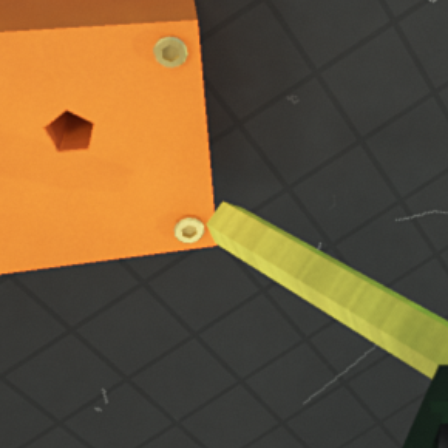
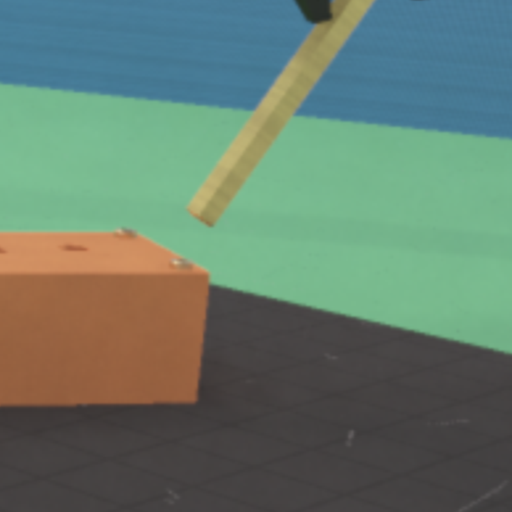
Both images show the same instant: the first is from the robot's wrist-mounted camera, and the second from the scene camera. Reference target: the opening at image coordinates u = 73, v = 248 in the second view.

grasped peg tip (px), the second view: (199, 219)
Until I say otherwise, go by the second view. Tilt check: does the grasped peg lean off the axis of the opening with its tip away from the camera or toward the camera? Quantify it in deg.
toward, 15°
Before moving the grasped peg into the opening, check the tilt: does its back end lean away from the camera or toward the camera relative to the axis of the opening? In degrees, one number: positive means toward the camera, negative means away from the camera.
-15
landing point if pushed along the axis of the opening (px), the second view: (195, 261)
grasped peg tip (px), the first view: (223, 221)
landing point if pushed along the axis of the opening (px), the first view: (219, 193)
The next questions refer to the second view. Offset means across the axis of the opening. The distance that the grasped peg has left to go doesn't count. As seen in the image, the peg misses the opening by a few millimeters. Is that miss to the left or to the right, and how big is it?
To the right, 31.4 mm
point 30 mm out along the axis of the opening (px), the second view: (84, 133)
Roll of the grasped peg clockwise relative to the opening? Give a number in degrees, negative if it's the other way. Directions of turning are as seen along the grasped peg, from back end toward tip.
0
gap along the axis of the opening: 11.1 mm
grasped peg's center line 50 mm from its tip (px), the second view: (316, 54)
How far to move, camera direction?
5.2 mm away from the camera.
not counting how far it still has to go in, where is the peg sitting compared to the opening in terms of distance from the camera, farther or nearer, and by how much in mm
nearer, 5.2 mm
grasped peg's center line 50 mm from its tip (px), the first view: (430, 342)
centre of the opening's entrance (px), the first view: (70, 132)
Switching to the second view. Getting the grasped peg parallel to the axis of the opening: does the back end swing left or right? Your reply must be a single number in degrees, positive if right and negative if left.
-30
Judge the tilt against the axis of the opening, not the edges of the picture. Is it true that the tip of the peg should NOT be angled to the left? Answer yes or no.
yes
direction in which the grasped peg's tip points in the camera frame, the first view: [-0.72, -0.27, 0.64]
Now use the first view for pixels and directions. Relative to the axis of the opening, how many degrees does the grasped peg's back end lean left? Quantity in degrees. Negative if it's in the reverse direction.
-32
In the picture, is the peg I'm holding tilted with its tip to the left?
Yes
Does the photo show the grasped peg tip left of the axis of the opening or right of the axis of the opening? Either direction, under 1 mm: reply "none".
right
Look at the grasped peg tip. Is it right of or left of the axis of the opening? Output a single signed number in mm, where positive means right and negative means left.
29.1
